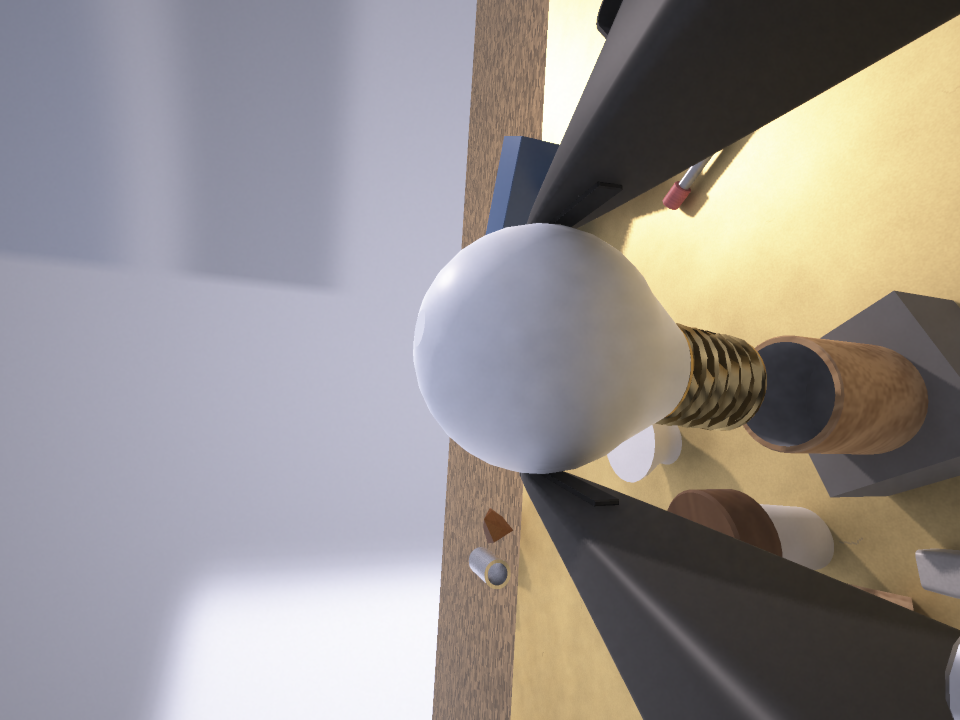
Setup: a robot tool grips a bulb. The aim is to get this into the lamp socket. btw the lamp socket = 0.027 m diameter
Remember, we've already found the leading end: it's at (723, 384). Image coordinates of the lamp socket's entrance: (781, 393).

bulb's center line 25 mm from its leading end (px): (650, 370)
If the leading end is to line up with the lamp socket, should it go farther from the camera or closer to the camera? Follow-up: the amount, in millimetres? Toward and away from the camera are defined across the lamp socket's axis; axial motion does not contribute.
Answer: 7 mm closer
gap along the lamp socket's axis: 12 mm
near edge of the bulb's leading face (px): (765, 387)
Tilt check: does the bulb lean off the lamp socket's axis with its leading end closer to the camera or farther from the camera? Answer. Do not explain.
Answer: farther
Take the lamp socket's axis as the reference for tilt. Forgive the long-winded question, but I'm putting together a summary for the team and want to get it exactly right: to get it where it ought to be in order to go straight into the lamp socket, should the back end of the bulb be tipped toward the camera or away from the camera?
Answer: Away
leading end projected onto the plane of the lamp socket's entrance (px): (757, 386)
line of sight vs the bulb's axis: 39.9°
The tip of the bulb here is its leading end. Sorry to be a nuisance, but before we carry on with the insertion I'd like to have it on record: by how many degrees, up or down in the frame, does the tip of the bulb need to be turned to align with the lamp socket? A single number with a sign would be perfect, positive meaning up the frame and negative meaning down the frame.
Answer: +4.6°
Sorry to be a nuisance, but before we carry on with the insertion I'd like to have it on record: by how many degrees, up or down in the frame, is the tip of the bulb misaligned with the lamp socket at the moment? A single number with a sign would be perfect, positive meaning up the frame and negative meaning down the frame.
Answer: -4.6°
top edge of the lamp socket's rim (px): (783, 341)
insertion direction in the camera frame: [0.96, 0.07, 0.29]
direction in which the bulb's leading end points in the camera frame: [0.92, 0.15, 0.37]
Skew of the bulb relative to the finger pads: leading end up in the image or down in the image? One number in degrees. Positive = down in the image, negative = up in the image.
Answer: 6.8
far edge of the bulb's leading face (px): (688, 381)
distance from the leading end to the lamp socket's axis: 7 mm
